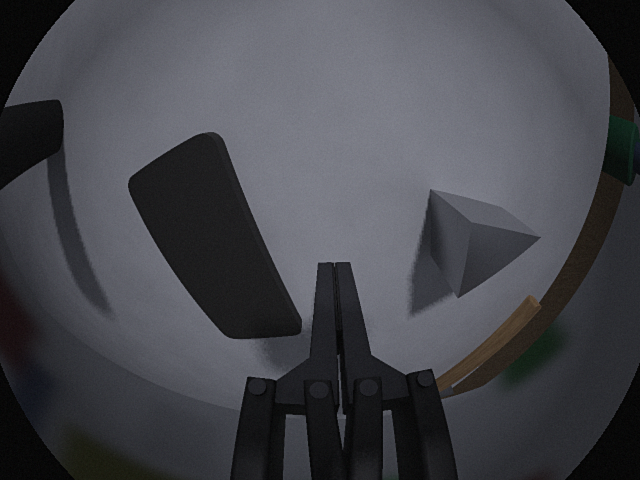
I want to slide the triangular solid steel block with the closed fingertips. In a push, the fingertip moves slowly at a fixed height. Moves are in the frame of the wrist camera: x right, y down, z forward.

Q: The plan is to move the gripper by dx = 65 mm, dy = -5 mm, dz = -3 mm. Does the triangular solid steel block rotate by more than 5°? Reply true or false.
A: true

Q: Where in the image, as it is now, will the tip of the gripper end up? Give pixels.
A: [462, 263]

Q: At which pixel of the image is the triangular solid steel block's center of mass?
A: [475, 234]

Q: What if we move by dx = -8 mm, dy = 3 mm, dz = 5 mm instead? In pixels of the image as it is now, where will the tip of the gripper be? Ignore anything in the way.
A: [315, 283]

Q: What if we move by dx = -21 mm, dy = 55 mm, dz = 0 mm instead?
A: [290, 379]

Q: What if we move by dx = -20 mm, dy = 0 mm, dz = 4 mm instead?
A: [290, 275]

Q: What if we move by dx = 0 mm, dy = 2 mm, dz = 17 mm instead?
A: [331, 275]

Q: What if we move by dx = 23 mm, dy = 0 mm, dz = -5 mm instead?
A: [388, 278]
